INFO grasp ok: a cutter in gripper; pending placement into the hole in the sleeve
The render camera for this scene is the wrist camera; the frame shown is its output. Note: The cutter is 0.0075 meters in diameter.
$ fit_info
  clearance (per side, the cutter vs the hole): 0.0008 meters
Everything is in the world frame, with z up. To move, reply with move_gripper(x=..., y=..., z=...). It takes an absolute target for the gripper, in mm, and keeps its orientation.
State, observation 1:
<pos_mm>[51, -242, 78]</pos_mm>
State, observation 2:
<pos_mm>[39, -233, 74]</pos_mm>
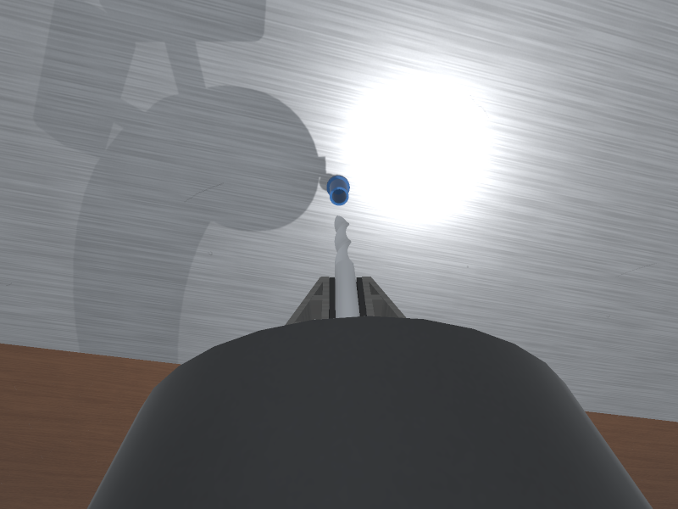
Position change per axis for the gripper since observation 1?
[-12, 9, -4]
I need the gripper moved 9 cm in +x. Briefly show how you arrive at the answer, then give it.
Now at [39, -233, 74]
Move by [90, 0, 0]
x: 39 + 90 = 129
y: -233 + 0 = -233
z: 74 + 0 = 74
Answer: move_gripper(x=129, y=-233, z=74)
